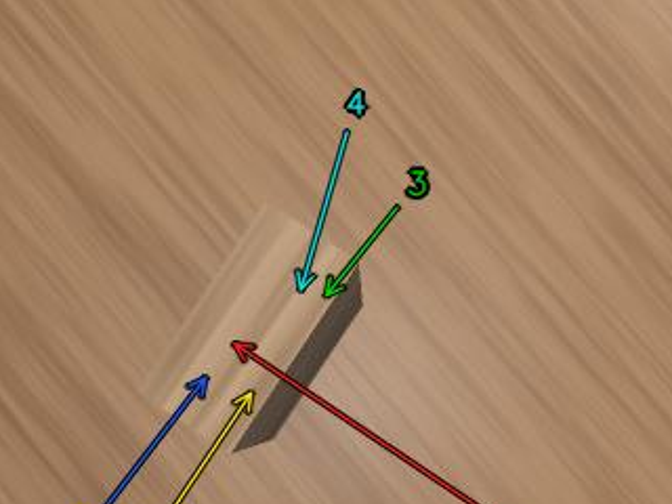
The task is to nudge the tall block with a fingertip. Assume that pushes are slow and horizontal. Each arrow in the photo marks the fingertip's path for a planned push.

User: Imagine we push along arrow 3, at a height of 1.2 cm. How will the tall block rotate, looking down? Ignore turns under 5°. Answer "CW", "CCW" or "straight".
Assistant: straight
